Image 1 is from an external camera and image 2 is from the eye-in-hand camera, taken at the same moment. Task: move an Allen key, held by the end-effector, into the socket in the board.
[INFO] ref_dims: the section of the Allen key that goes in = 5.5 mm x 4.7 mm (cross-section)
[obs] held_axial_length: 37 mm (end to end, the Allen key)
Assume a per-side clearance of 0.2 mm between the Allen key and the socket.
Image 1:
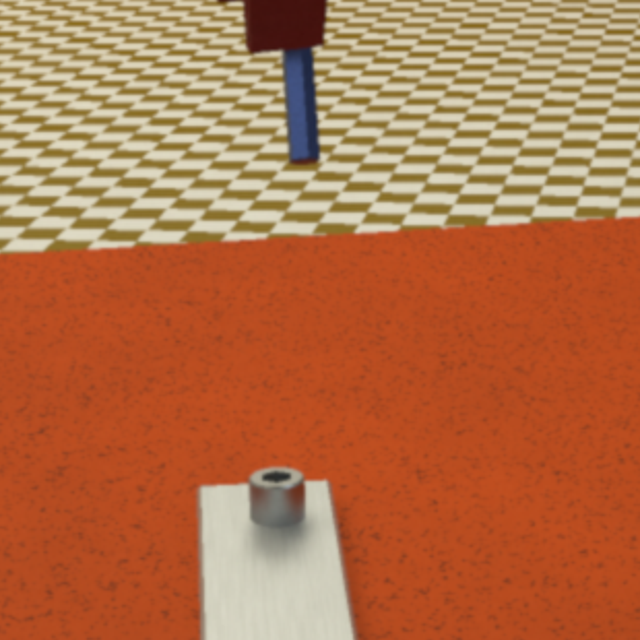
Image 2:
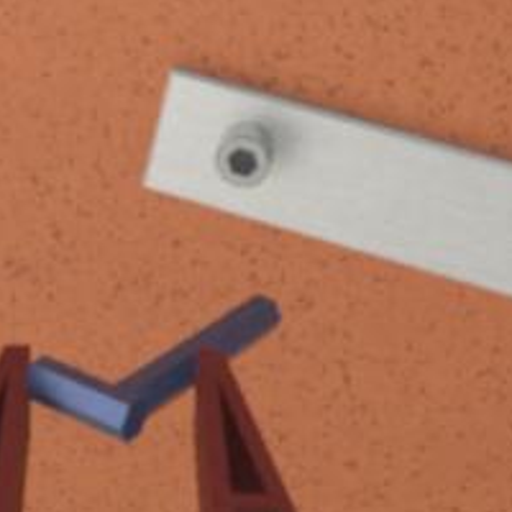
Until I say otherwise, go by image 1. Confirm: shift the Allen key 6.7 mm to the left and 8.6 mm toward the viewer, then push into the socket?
Not yet. That move goes the wrong way. Tilt the Allen key's tail end 25° toward the viewer, pivoting on its tip. Roll it 11° clockwise, as seen from its tail end. Shift the Allen key 6.7 mm to the left and 8.6 mm away from the viewer. Then slide it straight in.
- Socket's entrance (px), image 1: (276, 476)
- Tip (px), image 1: (304, 162)
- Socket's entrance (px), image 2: (242, 162)
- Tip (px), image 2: (266, 311)
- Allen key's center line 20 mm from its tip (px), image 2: (183, 366)
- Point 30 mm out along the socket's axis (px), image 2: (220, 237)
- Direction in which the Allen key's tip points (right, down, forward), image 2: [0.62, -0.13, 0.77]
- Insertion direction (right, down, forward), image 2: [0.23, -0.25, 0.94]
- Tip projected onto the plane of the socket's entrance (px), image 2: (300, 144)
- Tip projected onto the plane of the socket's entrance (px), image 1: (315, 493)
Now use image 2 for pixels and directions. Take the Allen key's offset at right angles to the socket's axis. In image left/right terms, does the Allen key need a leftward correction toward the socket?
Yes
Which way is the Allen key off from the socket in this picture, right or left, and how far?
Right, 9.0 mm
